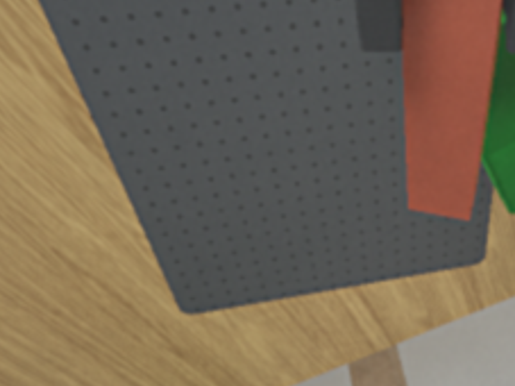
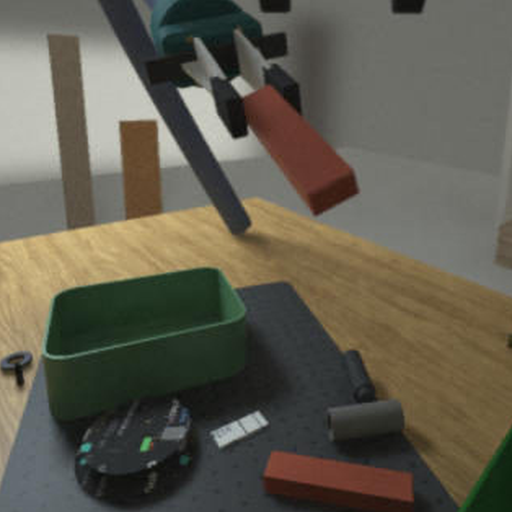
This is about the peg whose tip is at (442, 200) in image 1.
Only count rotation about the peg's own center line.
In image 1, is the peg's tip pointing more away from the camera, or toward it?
away

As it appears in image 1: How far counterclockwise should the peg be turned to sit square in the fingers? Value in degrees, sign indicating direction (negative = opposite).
12

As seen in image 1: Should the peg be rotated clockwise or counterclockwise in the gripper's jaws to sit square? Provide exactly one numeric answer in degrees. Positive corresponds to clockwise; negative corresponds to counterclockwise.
-12

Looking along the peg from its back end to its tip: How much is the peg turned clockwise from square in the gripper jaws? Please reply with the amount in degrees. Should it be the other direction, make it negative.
12

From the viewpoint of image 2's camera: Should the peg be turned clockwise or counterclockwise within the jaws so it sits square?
clockwise
